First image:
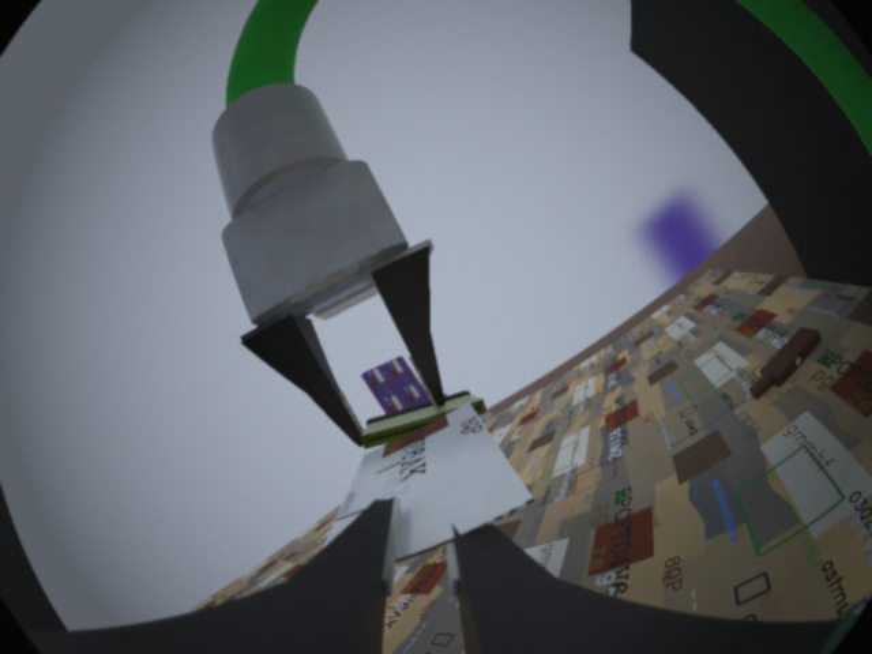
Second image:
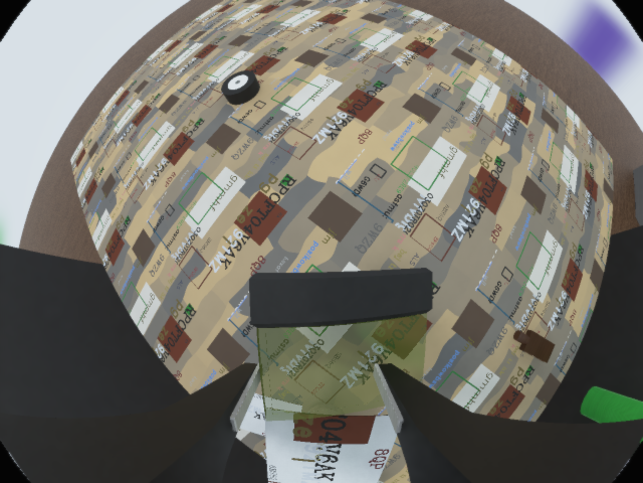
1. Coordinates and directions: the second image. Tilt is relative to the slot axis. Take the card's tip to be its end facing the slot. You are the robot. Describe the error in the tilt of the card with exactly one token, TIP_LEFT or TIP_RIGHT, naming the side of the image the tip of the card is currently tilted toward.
TIP_RIGHT
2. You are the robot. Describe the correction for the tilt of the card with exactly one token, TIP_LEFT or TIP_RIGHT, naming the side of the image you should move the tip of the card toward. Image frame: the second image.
TIP_LEFT
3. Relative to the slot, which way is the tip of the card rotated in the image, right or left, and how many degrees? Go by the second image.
Right, 6.8 degrees
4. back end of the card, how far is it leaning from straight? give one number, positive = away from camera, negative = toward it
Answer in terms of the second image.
+5.3°
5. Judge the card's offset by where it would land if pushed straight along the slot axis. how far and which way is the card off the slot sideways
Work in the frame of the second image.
4.2 mm left
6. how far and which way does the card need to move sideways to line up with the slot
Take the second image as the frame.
4.2 mm right
